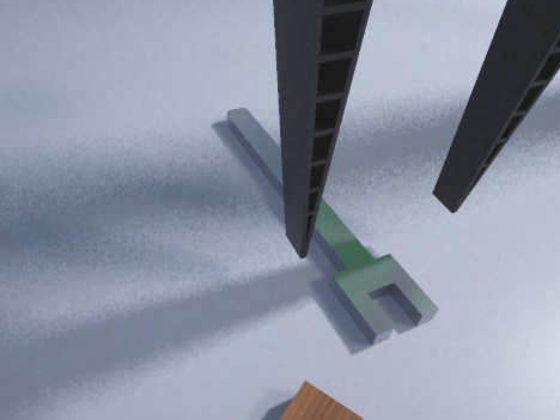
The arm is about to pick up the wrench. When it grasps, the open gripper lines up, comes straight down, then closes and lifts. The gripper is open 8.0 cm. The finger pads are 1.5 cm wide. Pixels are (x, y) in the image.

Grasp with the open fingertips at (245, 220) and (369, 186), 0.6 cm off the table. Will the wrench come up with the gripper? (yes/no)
yes
